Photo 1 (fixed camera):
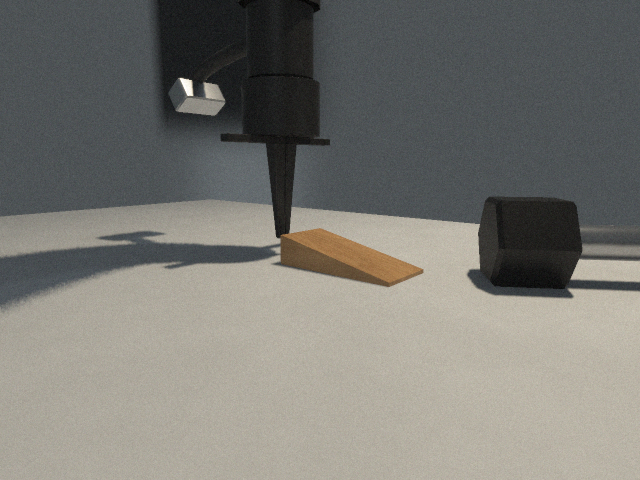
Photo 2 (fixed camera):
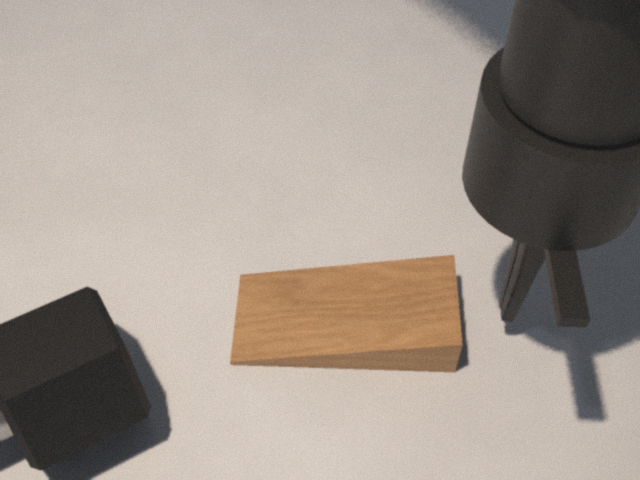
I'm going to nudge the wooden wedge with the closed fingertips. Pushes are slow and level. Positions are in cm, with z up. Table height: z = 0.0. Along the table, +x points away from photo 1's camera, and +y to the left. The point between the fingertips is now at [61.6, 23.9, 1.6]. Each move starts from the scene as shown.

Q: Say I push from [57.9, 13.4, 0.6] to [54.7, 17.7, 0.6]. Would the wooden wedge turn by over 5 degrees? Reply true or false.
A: true

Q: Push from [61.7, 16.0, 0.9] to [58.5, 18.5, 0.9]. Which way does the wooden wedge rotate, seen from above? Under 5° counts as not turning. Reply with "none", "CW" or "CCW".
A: none

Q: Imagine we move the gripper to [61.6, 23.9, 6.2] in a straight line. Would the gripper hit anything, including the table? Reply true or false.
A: false
